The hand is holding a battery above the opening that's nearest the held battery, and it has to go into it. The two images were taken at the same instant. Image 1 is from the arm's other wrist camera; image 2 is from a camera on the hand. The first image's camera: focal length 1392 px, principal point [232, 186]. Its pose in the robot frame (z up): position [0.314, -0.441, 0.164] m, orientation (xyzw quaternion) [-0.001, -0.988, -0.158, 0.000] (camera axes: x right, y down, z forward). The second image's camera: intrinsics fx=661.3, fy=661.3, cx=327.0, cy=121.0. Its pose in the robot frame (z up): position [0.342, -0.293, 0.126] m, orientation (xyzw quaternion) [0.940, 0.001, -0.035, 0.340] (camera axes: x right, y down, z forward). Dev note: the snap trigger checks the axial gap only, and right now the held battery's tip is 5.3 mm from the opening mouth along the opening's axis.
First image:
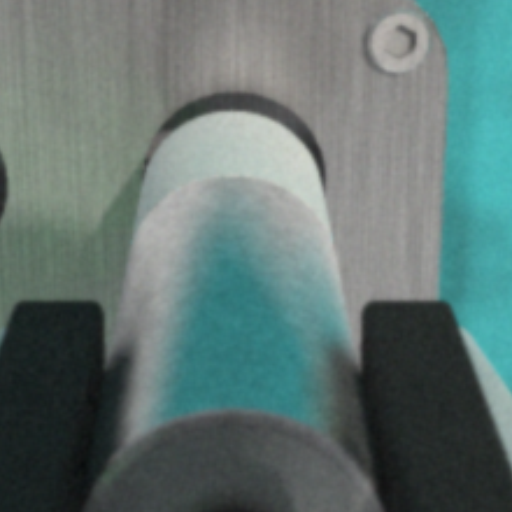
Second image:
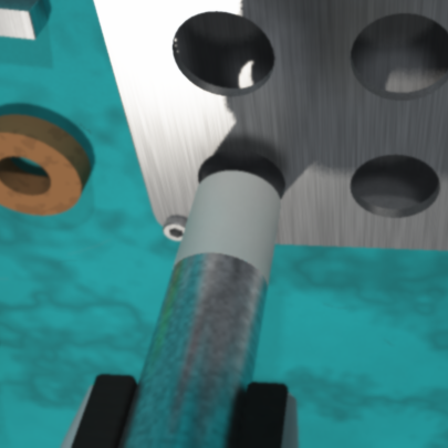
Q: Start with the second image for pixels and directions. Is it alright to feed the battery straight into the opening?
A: Yes. It's lined up and straight, so push it straight in.
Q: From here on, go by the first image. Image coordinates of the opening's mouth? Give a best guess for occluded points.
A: [234, 181]
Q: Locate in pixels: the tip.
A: [232, 197]
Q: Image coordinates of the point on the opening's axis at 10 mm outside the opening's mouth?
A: [234, 212]
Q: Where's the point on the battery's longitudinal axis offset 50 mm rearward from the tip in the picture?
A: [232, 430]
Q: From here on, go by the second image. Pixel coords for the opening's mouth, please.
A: [241, 182]
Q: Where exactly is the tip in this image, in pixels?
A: [238, 200]
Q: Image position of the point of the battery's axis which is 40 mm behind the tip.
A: [198, 375]
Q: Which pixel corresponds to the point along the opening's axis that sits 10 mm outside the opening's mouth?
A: [233, 216]
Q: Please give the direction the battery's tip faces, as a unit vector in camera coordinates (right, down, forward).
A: [0.07, -0.64, 0.76]
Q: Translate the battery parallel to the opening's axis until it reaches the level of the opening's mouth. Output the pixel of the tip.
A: [242, 182]
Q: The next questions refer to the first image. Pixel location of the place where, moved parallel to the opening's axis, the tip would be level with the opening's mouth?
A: [232, 181]
